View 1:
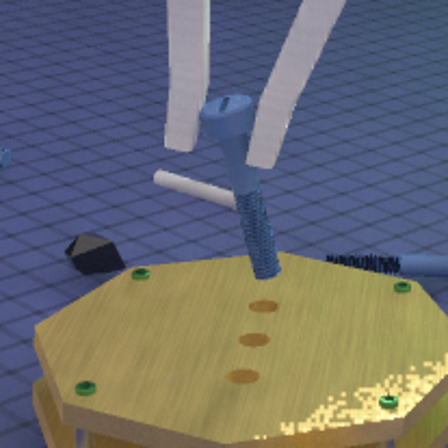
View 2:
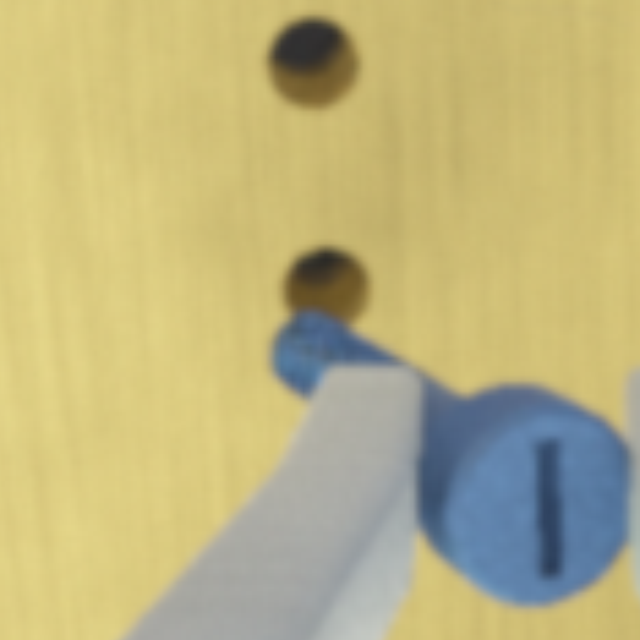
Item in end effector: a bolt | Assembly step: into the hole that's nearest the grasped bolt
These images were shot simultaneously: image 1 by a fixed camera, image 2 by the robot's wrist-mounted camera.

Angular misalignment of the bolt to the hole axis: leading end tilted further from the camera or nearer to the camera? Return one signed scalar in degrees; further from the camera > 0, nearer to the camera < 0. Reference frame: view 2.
1
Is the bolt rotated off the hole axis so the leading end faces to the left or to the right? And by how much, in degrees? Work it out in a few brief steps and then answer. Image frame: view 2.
Leading end at [308, 351]
50 mm back along its center line: [527, 494]
If it were straight, that would be at [348, 561]
The difference has a component of 189.3 px to the right
At about 13.91 px/mm, that's 189.3 / 13.91 = 13.6 mm
Its tail end leans asin(13.6 / 50) = 16° that way, so its leading end points to the left
So: 16° left
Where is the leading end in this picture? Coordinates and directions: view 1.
[268, 274]
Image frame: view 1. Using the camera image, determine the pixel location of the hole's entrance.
[254, 339]
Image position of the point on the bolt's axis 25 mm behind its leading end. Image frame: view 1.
[248, 196]
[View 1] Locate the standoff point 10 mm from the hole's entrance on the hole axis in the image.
[255, 307]
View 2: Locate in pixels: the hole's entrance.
[326, 290]
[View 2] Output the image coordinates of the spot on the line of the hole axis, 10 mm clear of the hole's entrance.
[333, 318]
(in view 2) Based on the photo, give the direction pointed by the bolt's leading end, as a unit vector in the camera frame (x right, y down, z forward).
[-0.41, -0.25, 0.88]
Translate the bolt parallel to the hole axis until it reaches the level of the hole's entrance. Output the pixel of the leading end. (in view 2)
[296, 291]
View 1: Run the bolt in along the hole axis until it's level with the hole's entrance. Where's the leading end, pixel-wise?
[264, 340]
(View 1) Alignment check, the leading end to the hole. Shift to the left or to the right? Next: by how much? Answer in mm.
3.1 mm left
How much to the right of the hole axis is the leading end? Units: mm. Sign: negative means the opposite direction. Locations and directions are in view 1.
3.1
